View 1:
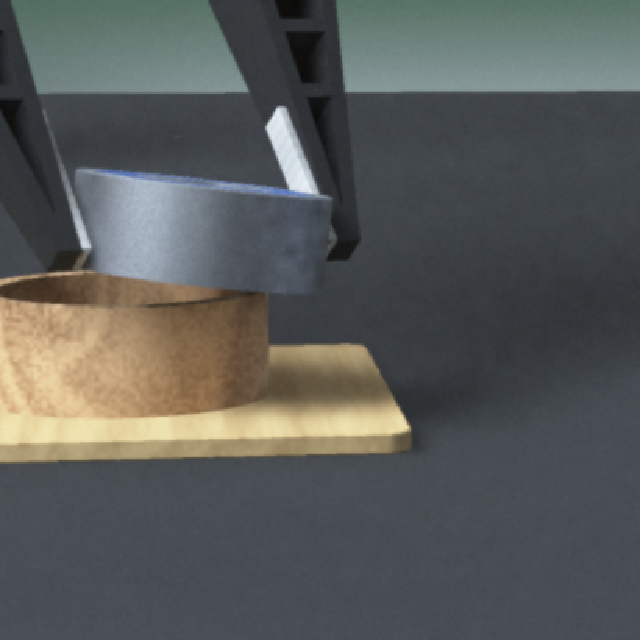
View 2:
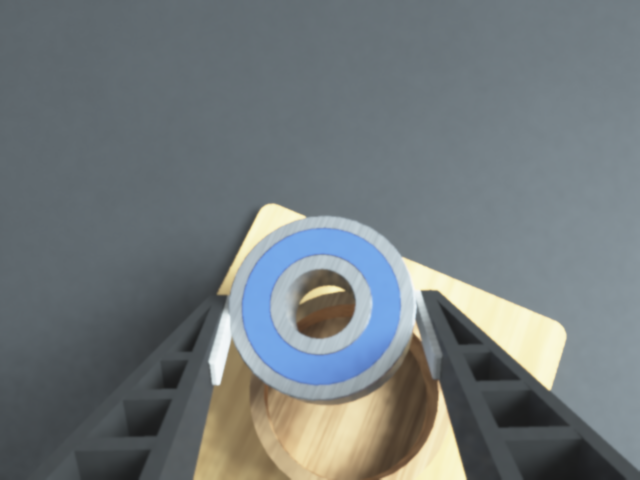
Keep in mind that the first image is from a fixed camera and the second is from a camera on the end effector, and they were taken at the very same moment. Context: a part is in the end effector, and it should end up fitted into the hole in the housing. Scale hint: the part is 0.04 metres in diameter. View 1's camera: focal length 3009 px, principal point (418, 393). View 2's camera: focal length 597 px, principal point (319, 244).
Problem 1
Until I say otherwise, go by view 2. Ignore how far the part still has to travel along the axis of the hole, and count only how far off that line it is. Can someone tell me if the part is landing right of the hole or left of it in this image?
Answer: It's landing left of it.
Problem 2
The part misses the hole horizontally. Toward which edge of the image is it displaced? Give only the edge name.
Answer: left
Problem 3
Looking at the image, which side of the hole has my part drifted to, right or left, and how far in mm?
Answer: Left, 5.6 mm
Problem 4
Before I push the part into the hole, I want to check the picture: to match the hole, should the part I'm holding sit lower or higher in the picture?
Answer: lower
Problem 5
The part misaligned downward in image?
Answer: No
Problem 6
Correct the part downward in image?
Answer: Yes
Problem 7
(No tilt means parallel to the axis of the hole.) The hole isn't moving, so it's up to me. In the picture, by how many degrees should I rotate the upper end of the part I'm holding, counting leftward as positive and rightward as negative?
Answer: -8°
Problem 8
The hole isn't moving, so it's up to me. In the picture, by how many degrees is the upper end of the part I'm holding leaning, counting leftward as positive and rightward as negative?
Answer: 8°
